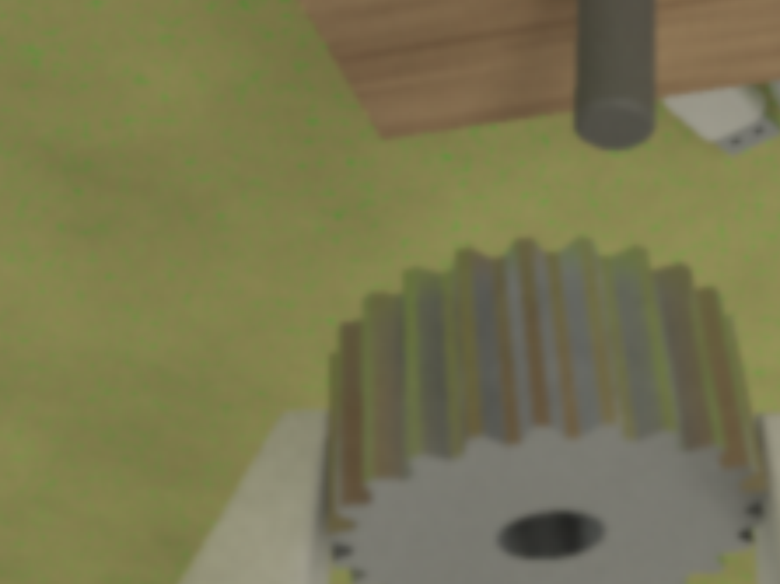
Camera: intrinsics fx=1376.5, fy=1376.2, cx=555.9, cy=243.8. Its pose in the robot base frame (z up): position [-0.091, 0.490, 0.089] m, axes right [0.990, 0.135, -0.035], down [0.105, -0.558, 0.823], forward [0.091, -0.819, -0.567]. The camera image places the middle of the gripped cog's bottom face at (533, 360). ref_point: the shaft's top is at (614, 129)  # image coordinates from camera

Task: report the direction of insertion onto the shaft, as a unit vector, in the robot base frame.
[0.00, 0.00, -1.00]

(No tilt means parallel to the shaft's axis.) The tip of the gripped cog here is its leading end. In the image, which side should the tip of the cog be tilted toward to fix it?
Right

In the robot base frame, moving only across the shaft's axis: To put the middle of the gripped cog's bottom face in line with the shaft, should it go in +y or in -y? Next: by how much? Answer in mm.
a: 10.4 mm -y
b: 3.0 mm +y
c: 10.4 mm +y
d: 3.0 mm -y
d

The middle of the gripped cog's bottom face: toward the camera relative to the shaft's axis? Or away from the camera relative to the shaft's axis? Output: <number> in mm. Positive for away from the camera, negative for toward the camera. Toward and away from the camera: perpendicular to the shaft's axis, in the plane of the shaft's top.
-3.9

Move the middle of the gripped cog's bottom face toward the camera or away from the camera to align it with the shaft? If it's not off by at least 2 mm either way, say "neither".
Away

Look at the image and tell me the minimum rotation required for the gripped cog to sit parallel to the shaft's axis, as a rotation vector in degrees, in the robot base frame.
[4, -7, 0]

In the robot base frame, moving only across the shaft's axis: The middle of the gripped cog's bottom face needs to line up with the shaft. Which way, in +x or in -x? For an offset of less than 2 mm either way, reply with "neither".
+x

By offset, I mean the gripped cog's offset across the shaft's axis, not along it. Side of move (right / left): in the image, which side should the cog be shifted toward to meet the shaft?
Right

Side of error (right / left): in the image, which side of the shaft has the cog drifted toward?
Left
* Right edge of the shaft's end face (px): (648, 130)
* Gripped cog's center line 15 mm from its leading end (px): (549, 518)
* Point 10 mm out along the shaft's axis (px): (613, 210)
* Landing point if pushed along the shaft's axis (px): (547, 102)
